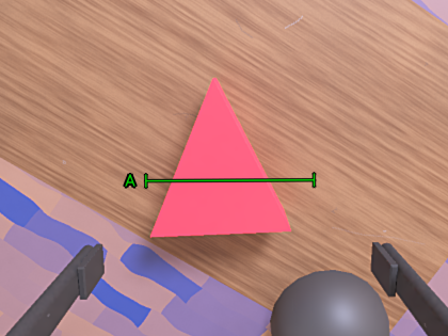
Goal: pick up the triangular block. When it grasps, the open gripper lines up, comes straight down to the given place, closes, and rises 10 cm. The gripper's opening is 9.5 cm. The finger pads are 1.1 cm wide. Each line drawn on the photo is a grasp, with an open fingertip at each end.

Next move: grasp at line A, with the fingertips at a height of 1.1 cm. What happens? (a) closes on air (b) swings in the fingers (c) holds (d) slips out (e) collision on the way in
c
